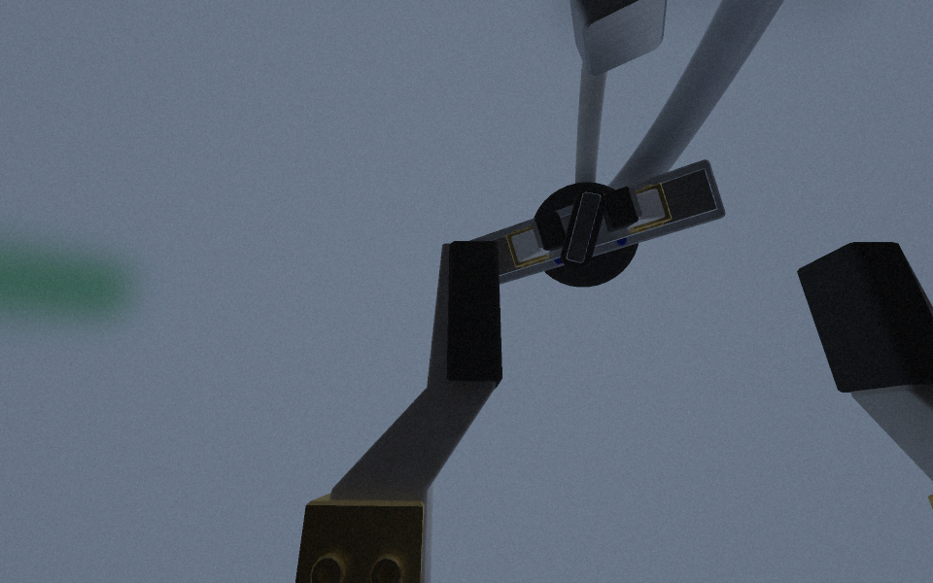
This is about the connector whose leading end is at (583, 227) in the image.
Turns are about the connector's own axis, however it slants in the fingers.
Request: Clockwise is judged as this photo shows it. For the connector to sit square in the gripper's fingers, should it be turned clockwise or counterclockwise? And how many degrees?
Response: counterclockwise, 30.7°

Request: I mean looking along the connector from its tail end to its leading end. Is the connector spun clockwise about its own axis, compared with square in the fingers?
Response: no
